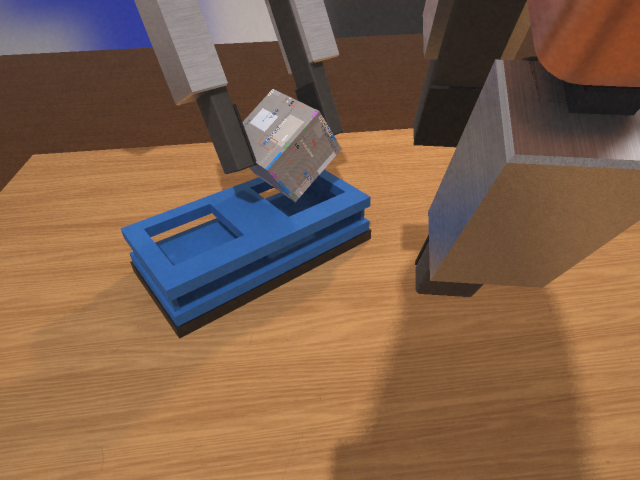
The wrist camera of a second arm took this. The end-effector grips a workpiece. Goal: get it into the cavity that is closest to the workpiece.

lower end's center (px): x=296, y=161
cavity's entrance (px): x=297, y=189
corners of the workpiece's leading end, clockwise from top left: x=297, y=125, x=341, y=148, x=295, y=202, x=254, y=173
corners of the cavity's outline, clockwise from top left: x=250, y=187, x=304, y=166, x=345, y=191, x=288, y=216
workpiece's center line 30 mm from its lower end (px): x=275, y=134
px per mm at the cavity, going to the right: 1.4
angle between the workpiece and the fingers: 43.1°
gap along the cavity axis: 18.9 mm
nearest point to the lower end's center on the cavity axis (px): x=295, y=165
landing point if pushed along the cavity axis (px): x=298, y=185

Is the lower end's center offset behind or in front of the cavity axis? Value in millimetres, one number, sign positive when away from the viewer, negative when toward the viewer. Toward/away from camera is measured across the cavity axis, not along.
5.8

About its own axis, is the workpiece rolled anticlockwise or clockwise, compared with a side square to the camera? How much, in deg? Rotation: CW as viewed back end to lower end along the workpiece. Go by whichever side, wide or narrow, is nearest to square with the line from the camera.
anticlockwise, 15.1°

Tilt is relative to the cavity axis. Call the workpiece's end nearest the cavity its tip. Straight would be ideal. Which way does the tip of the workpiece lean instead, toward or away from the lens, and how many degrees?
Away from the lens, 22.3°

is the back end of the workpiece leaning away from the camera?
no

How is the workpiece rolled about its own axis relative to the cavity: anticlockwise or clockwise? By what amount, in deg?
anticlockwise, 1.9°
